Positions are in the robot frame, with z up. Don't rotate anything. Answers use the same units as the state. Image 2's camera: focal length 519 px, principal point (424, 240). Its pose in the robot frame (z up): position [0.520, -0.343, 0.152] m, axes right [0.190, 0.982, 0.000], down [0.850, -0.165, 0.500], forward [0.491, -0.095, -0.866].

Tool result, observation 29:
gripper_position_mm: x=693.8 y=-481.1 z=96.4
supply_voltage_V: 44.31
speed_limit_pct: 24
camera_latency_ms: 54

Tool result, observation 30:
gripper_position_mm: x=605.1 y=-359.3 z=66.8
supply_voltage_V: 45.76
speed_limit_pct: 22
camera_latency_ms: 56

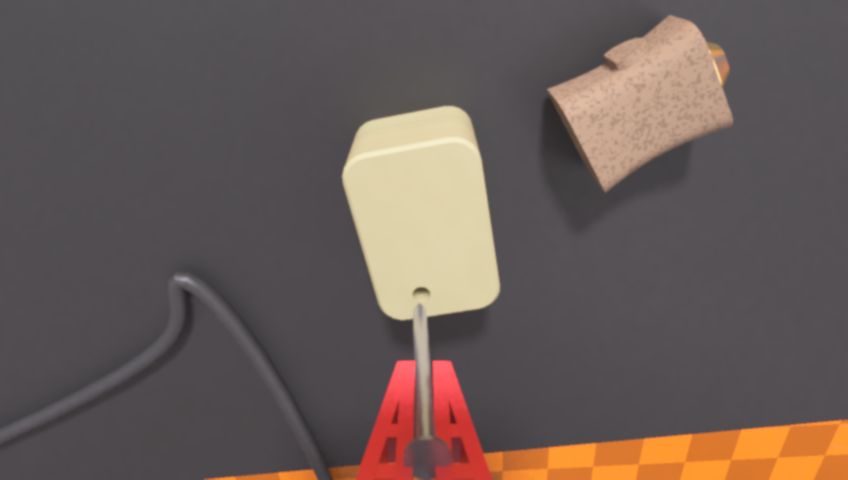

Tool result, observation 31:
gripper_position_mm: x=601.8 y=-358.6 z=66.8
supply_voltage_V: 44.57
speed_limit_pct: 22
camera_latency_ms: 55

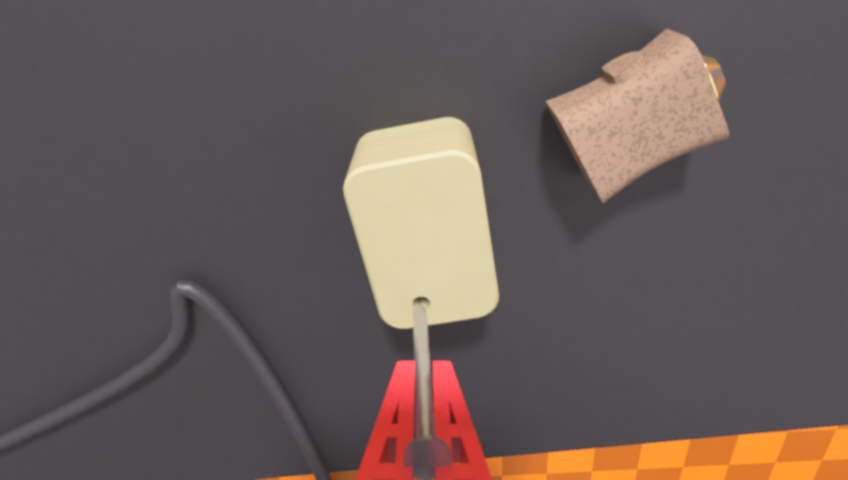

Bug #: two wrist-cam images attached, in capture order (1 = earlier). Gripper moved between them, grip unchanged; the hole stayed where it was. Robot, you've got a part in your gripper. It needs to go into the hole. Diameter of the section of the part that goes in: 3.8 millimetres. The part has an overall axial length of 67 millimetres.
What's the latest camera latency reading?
55 ms
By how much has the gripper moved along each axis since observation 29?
x=-92.0 y=122.5 z=-29.6
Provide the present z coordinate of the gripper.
66.8
